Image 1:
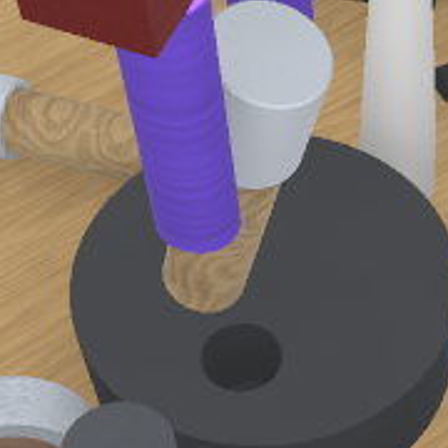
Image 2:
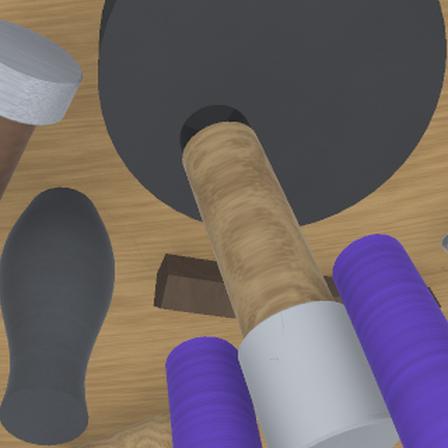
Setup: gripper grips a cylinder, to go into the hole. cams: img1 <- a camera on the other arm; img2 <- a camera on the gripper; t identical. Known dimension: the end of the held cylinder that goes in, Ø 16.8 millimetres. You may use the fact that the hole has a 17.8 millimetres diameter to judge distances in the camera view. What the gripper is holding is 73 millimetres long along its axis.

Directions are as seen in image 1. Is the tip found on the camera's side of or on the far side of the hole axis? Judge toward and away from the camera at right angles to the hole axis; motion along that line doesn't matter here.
far side
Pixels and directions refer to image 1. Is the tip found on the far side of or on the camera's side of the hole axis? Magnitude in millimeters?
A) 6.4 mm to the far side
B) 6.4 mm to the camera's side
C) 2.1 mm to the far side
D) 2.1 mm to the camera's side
A
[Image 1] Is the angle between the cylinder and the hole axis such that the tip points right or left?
left
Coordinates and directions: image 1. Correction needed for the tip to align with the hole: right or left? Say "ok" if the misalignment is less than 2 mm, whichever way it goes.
right
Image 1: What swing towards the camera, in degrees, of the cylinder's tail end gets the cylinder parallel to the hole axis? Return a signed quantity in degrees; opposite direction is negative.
-10
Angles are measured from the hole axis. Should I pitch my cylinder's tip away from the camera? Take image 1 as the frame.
No.
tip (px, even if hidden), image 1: [202, 280]
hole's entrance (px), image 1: [241, 357]
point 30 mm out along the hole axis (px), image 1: [228, 271]
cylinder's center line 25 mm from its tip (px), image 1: [221, 215]
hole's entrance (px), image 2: [215, 137]
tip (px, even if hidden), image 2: [218, 146]
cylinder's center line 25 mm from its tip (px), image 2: [252, 230]
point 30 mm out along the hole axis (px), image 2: [235, 201]
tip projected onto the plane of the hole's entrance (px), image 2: [206, 108]
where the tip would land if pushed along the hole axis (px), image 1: [212, 336]
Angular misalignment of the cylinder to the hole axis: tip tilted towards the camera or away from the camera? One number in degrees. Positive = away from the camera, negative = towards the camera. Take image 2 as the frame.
-16
